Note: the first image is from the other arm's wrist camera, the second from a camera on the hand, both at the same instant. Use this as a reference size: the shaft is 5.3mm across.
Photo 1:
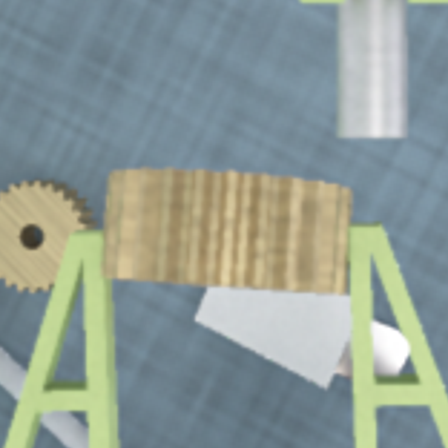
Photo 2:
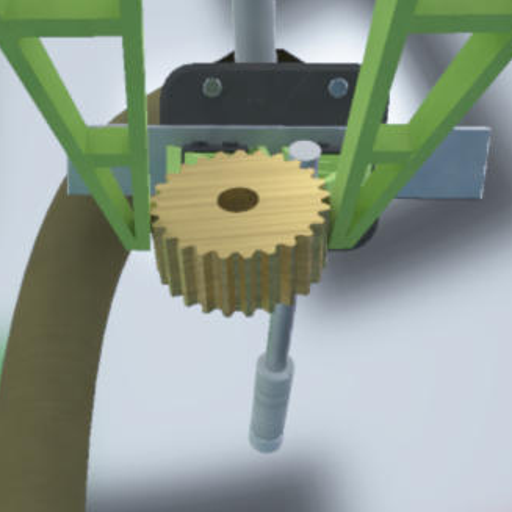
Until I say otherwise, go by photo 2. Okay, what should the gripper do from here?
Tilt the grasped gear's tail end 5 degrees right and 6 degrees to the near side, pivoting on its leading end. Shift the grasped gear 8.1 mm right and 30.2 mm to the far side. Then push it straight on.
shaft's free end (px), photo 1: (372, 137)
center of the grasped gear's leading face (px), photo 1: (230, 182)
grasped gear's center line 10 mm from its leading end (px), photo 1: (223, 285)
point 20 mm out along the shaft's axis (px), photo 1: (373, 402)
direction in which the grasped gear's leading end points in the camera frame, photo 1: [0.07, -0.99, 0.14]
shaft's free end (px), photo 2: (304, 150)
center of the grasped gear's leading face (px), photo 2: (240, 258)
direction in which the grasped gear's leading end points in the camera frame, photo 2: [0.10, 0.69, 0.72]
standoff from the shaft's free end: 4.1 mm
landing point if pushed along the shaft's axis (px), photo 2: (239, 277)
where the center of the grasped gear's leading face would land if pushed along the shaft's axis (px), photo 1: (230, 140)
